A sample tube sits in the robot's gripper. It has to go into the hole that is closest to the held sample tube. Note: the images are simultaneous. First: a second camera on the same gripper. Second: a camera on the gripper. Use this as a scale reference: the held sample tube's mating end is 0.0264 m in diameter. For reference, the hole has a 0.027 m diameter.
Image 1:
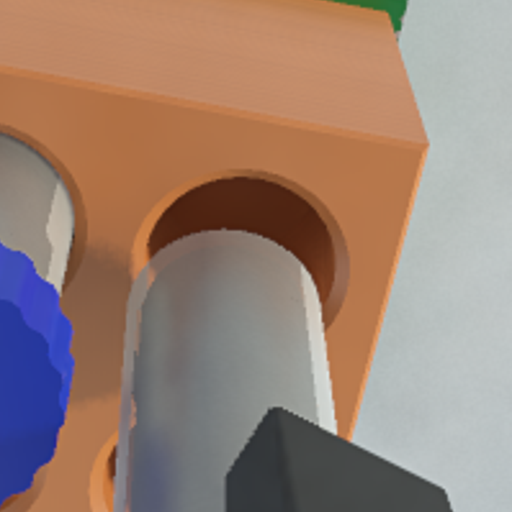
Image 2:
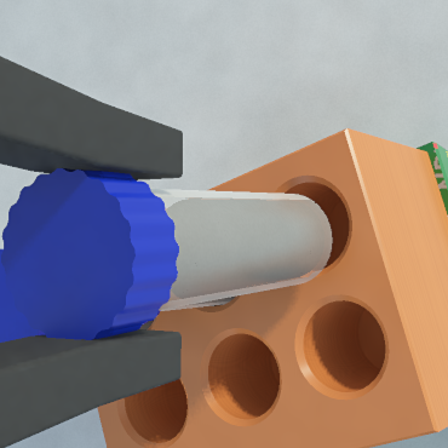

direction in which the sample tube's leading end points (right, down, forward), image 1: [-0.02, -0.52, 0.85]
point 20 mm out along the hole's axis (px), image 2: [270, 225]
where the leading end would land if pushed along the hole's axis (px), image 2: [304, 239]
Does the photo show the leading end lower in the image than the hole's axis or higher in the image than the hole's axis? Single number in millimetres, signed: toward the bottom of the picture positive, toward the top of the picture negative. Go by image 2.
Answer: 4
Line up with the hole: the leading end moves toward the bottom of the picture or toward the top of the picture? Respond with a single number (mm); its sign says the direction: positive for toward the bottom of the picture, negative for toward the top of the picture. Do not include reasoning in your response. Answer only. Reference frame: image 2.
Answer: -4
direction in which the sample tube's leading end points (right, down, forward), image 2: [0.44, -0.05, 0.90]
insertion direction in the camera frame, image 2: [0.47, 0.00, 0.88]
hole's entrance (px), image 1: [239, 272]
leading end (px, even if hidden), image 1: [223, 313]
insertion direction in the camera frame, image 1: [0.00, -0.47, 0.88]
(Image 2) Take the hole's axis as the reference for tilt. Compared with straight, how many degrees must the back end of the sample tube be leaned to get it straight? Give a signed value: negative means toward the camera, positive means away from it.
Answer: +2°
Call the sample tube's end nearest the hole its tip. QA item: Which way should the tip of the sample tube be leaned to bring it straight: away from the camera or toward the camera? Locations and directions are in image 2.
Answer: The tip should be leaned 2° toward the camera.
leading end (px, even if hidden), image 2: [292, 239]
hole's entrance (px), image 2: [305, 226]
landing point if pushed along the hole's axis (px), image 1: [223, 291]
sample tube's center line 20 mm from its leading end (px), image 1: [225, 388]
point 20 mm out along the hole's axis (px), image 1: [241, 334]
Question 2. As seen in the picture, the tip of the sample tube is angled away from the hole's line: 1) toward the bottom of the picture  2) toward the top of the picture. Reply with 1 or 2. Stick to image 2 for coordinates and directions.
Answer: 2
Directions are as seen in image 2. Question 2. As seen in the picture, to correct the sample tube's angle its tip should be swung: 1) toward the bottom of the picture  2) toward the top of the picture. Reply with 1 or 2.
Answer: 1
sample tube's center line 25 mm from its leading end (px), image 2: [248, 242]
